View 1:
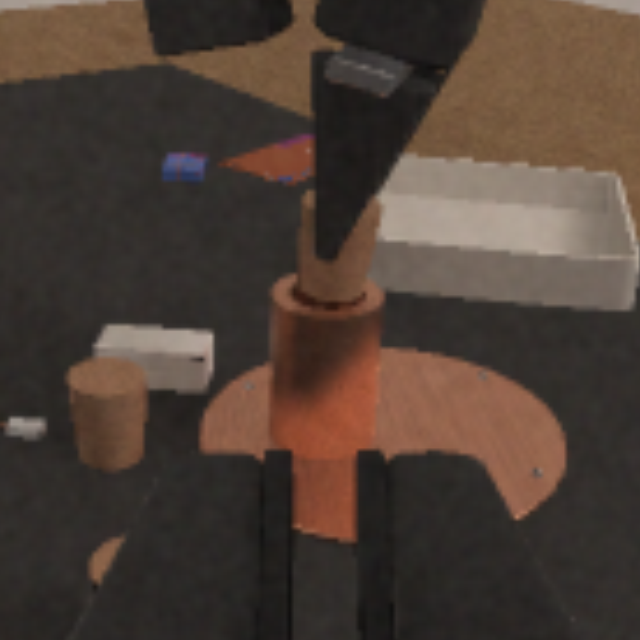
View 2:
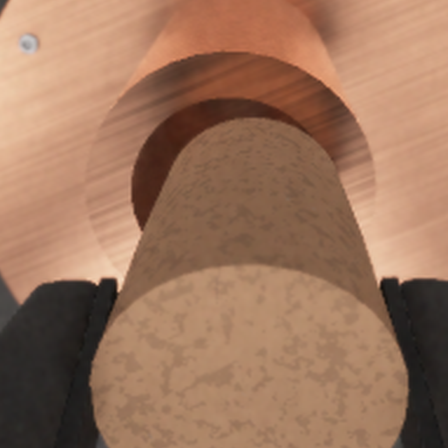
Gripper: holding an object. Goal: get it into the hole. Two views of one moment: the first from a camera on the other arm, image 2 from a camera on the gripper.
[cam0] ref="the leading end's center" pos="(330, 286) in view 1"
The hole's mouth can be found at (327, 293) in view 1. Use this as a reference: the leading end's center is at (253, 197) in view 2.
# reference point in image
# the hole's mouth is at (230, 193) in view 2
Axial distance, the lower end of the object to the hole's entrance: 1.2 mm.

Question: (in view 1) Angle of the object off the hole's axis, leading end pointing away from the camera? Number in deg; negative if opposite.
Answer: 2
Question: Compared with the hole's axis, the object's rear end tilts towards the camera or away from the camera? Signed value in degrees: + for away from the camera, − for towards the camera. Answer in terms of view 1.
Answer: -2
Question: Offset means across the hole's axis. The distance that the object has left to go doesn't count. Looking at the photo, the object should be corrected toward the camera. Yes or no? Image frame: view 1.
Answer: Yes
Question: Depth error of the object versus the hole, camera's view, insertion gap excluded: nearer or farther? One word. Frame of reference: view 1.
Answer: farther
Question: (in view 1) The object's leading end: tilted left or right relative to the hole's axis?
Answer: left
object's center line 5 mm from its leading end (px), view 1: (332, 272)
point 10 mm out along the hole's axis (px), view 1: (329, 264)
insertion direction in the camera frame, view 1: [-0.04, 0.97, 0.24]
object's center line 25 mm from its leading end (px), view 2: (249, 360)
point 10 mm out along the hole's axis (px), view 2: (227, 235)
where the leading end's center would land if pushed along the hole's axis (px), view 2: (253, 193)
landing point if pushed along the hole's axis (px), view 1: (330, 289)
